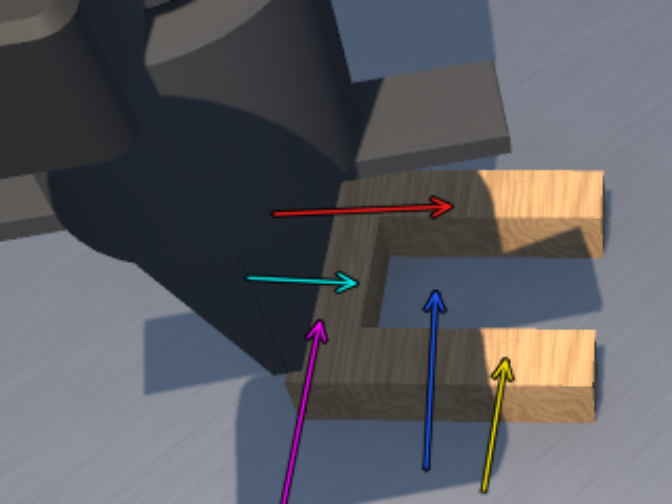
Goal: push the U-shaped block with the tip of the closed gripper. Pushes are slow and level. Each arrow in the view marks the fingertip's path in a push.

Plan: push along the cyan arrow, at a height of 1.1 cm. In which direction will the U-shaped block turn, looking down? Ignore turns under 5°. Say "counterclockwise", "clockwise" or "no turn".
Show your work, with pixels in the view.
The push goes from [247, 277] to [354, 283].
In the view, it goes mostly right.
The center of mass is at [435, 290].
The push's line passes through the center of mass.
Pushing right, through the center of mass, slides it with almost no turn.
Answer: no turn
